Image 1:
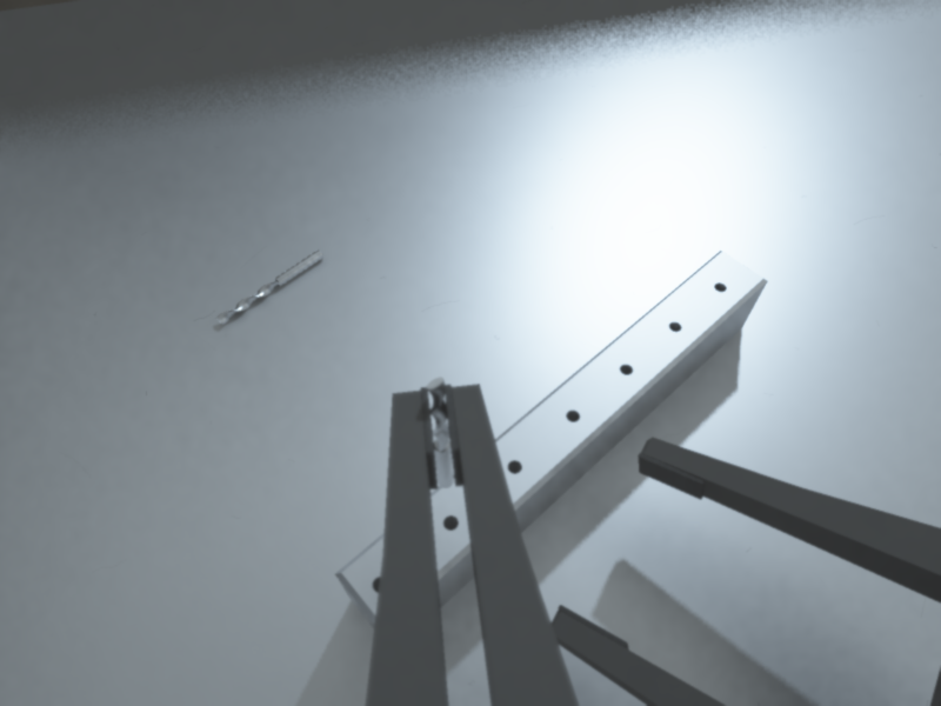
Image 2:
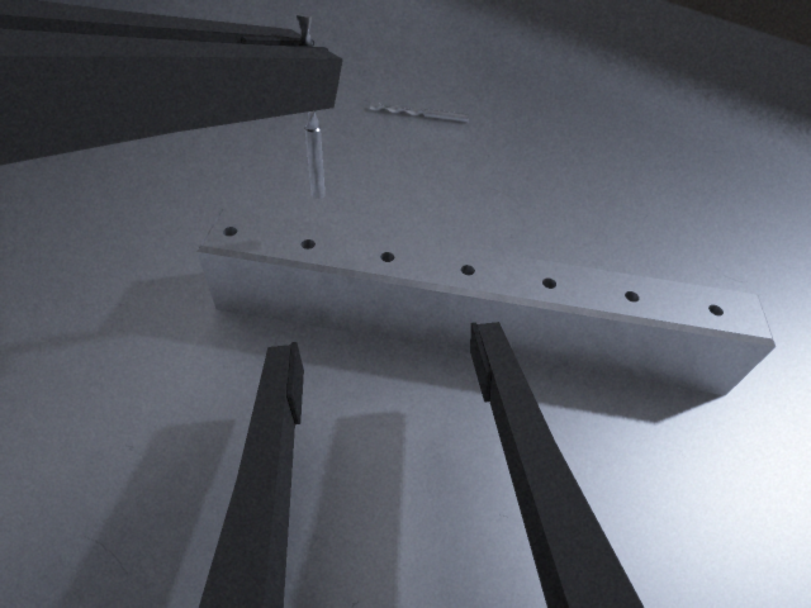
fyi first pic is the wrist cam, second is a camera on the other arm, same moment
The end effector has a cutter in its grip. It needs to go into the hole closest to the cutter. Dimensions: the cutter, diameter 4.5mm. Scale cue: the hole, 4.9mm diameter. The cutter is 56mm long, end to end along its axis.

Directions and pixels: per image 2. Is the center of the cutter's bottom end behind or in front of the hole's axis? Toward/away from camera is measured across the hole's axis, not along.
behind

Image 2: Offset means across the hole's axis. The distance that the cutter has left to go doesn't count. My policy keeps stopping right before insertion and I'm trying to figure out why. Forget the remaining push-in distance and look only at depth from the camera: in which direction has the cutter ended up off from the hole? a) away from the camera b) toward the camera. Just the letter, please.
a

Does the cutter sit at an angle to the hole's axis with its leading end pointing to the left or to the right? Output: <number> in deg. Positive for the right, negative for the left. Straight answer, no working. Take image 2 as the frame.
0.0
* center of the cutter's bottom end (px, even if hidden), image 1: [445, 481]
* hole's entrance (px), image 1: [450, 523]
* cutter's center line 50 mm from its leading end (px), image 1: [436, 395]
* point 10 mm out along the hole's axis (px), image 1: [449, 511]
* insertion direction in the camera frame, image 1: [0.01, 0.56, 0.83]
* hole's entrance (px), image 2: [308, 244]
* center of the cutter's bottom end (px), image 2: [318, 195]
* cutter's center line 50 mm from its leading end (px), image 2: [305, 38]
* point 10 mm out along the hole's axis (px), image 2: [305, 222]
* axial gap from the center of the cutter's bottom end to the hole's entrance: 18 mm
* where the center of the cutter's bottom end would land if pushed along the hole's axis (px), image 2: [321, 235]
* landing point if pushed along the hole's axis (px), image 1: [448, 504]
